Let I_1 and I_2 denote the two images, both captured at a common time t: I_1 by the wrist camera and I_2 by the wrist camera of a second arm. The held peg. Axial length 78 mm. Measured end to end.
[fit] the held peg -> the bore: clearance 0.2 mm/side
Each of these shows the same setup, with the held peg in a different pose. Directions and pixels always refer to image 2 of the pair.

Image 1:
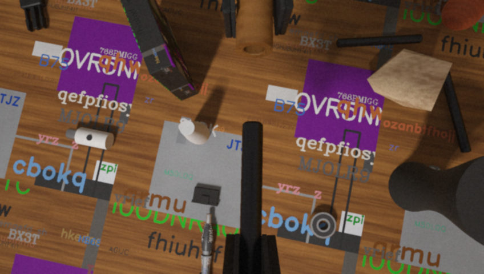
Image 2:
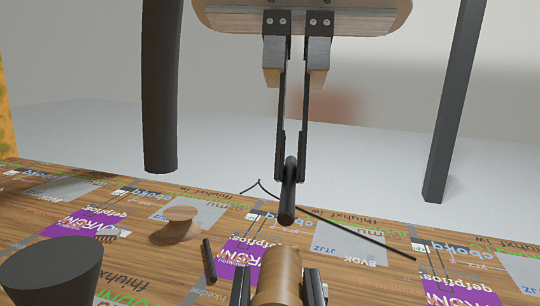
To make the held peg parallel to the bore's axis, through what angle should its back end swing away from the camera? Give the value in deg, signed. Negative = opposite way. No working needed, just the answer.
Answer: 0
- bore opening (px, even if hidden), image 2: (281, 261)
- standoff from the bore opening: 30 mm

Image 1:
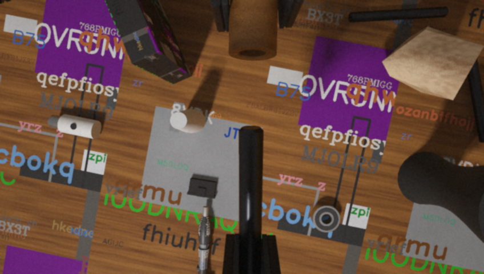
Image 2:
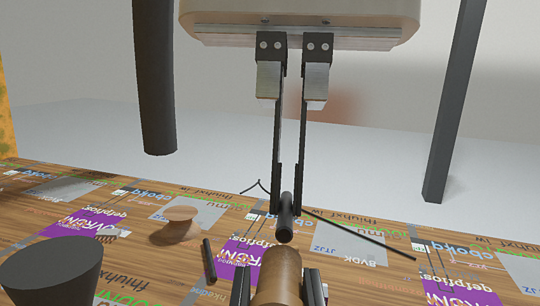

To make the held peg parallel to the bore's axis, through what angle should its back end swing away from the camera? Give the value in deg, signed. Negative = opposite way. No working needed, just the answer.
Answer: -14
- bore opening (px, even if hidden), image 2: (281, 261)
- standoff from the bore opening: 23 mm

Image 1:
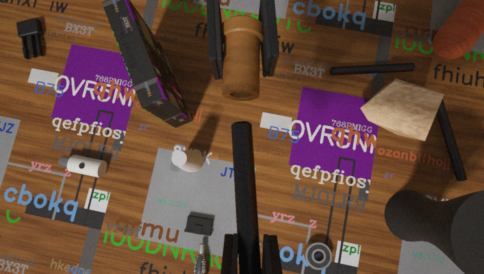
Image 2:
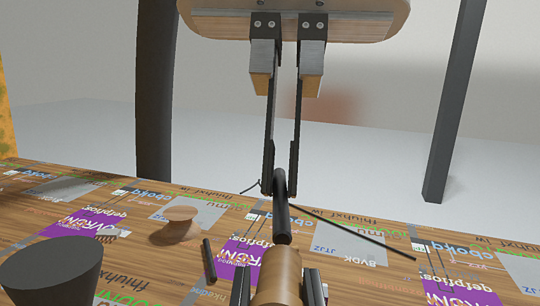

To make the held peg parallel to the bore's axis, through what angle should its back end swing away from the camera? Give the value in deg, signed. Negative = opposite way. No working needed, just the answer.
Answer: -3
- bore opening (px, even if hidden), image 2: (281, 261)
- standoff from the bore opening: 12 mm
